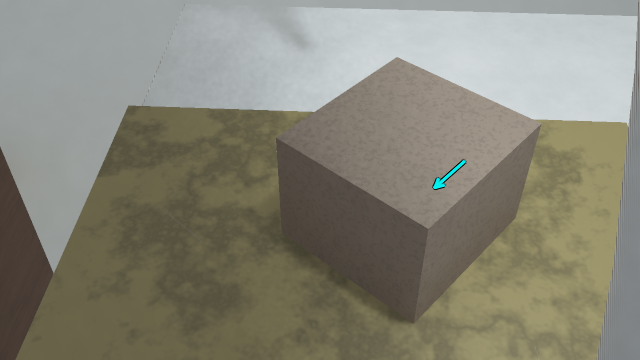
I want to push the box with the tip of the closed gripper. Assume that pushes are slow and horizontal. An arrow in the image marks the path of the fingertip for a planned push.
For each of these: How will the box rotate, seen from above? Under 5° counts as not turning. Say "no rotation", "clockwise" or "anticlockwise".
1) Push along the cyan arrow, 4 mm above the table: no rotation
